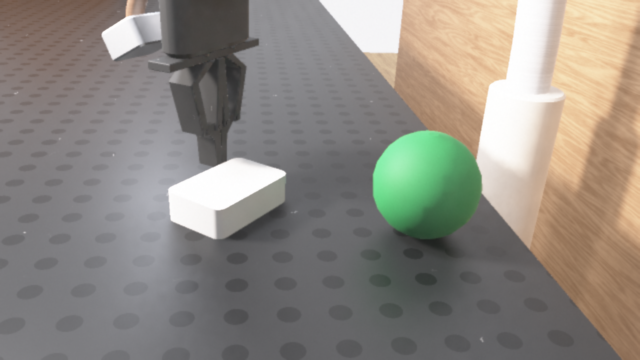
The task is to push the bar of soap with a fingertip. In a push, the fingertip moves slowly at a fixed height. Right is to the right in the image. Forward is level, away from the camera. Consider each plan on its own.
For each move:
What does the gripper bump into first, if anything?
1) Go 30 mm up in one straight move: Nothing
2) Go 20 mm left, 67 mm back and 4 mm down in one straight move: The bar of soap
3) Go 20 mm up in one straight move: Nothing
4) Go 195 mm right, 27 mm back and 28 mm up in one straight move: The bar of soap
